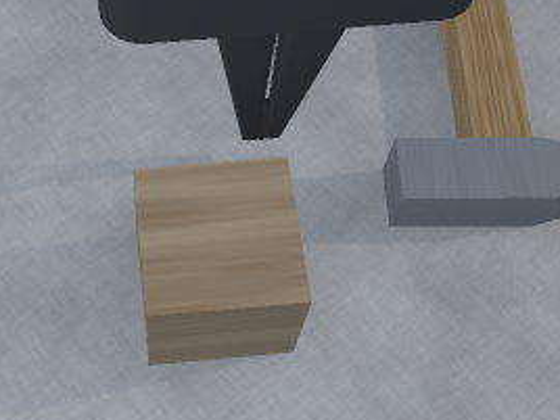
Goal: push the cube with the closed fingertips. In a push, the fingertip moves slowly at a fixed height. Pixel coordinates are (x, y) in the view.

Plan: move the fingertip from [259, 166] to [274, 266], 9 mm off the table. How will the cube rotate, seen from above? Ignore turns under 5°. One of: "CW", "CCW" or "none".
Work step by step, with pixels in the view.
In the view, it goes mostly down.
The center of mass is at [215, 263]. Projected to the push's height, it's at [213, 283].
The push's line passes right of the center of mass.
Pushing down, right of the center of mass, turns it clockwise.
Answer: CW
